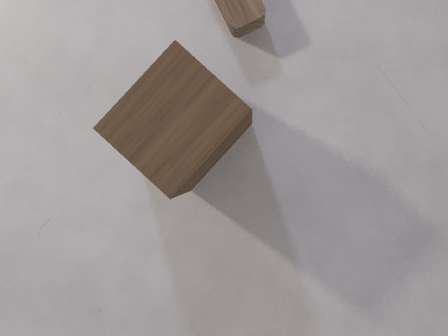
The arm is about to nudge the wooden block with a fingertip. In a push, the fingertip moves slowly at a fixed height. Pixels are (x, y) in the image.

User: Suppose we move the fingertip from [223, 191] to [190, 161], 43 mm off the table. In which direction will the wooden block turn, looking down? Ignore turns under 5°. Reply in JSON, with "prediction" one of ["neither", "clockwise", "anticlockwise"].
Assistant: {"prediction": "clockwise"}
